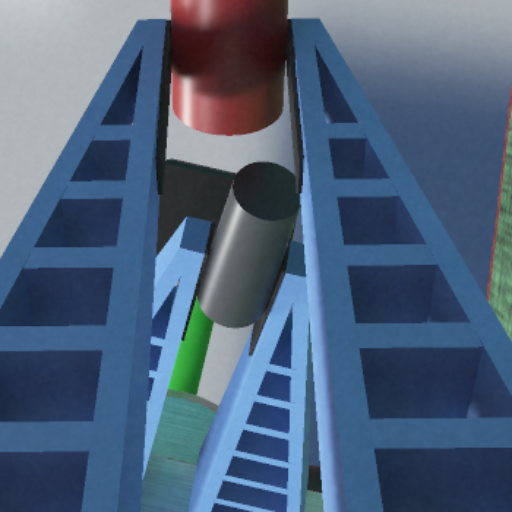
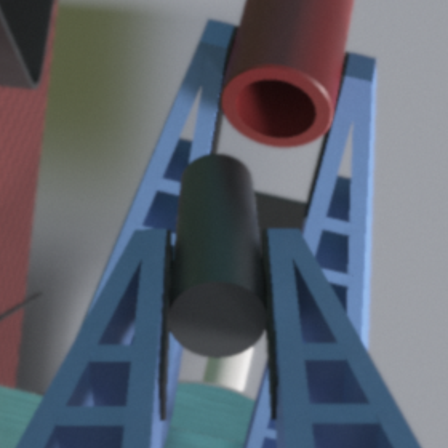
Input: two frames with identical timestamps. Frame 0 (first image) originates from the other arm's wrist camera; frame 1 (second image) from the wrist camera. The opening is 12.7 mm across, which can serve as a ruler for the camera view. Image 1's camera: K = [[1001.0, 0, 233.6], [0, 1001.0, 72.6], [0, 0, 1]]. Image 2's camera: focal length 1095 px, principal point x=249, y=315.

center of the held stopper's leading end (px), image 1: x=268, y=190
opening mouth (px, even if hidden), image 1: x=227, y=106
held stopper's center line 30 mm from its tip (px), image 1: x=235, y=285
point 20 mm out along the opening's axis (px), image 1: x=226, y=206
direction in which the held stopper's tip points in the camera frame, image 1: [0.17, -0.66, -0.73]
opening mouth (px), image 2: x=275, y=109
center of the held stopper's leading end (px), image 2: x=216, y=185
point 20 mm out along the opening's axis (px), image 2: x=254, y=207
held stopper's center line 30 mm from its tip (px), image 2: x=217, y=304
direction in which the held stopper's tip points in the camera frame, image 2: [-0.03, -0.63, 0.78]
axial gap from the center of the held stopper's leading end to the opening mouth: 10.4 mm
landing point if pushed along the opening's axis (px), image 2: x=229, y=136
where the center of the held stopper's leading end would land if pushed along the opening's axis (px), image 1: x=270, y=135

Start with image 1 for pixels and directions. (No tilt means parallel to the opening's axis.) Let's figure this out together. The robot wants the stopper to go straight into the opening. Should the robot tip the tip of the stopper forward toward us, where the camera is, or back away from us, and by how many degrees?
Back away from us, 18 degrees.

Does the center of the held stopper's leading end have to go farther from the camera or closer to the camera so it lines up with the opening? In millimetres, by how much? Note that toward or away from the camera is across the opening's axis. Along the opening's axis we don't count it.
farther, 8.1 mm

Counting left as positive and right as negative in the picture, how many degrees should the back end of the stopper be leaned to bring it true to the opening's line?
-9°

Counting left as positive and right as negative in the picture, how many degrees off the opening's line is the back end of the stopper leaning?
9°

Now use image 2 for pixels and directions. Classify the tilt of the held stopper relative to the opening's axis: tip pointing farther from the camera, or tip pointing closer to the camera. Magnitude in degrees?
farther, 19°
